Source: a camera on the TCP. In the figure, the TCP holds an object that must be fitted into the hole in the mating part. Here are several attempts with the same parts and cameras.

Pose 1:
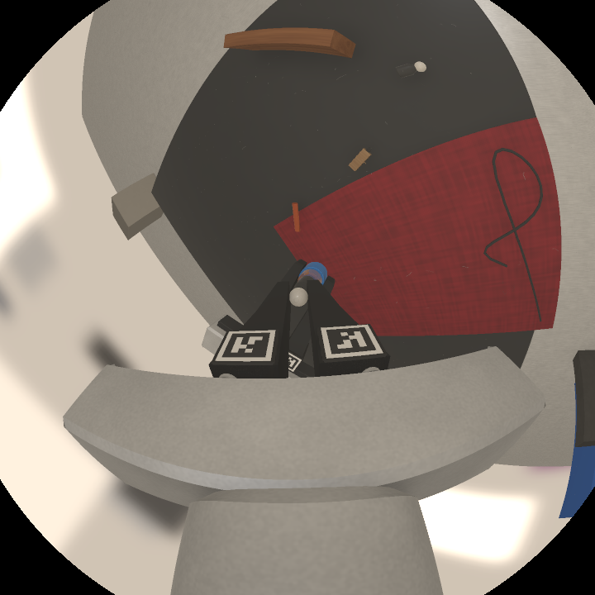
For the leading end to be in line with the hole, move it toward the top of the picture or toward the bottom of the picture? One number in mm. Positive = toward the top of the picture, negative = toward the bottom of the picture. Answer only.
0.0

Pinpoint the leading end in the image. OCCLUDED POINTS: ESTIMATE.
[307, 284]

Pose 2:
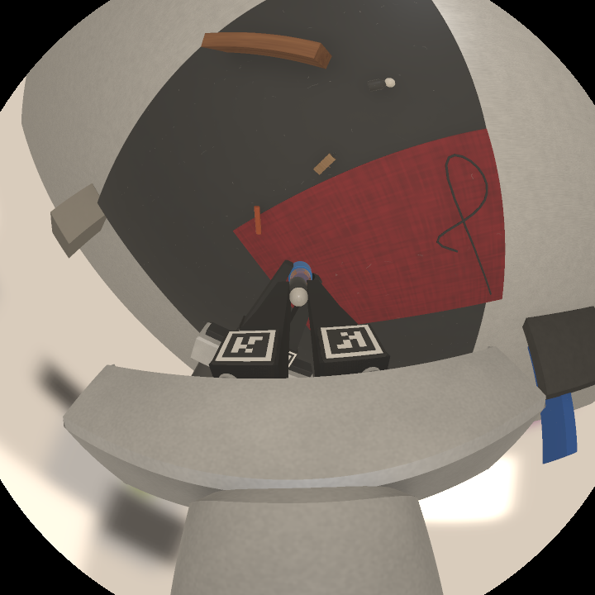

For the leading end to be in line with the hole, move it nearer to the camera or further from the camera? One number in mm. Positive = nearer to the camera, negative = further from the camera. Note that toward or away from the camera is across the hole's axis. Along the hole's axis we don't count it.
-1.8

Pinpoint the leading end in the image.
[297, 285]

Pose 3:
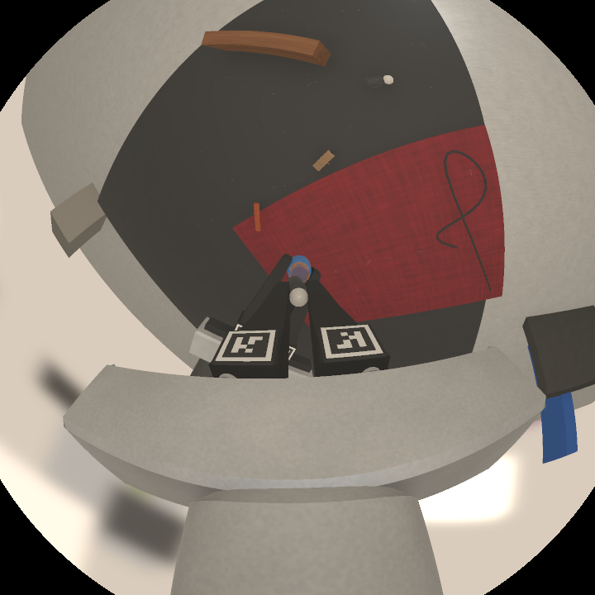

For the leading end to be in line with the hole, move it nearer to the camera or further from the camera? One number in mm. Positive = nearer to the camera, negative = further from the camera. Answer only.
2.1

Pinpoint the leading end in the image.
[294, 284]

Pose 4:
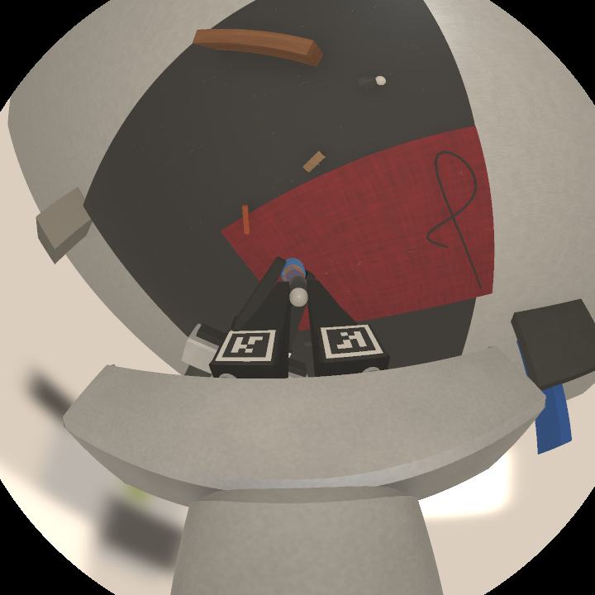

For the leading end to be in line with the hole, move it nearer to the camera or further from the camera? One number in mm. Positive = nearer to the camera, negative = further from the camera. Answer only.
1.8

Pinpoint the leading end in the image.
[298, 284]

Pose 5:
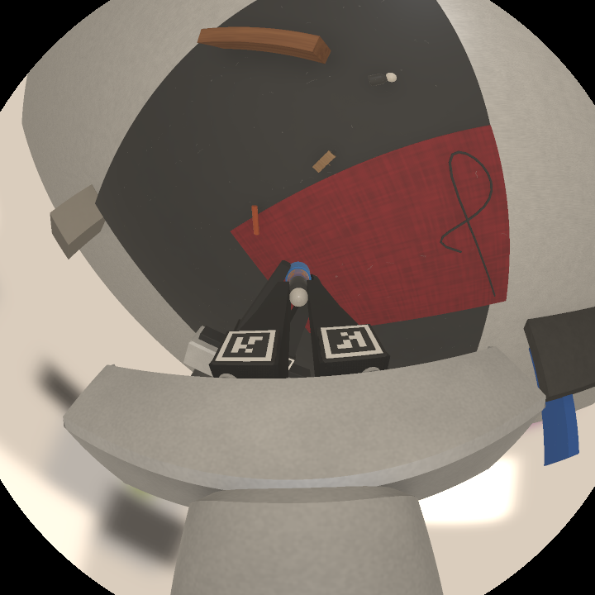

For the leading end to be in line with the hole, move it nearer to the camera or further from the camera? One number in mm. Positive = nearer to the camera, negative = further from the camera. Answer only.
0.0

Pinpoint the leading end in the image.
[298, 284]

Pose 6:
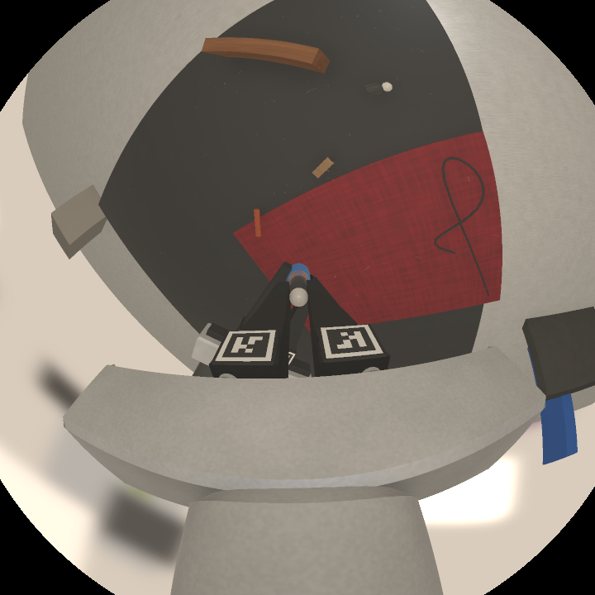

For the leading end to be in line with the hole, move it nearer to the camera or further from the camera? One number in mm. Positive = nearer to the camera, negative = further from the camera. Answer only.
-4.7

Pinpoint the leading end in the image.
[298, 284]

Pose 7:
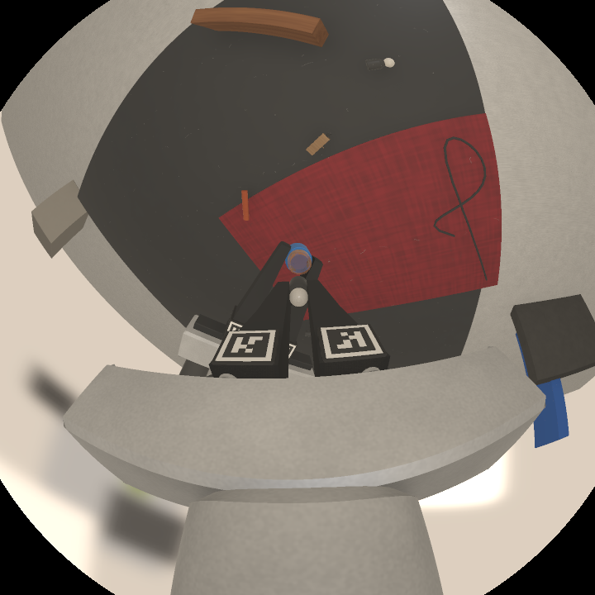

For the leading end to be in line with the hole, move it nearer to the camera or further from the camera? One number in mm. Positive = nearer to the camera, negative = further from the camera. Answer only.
13.5

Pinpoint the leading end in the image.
[298, 284]
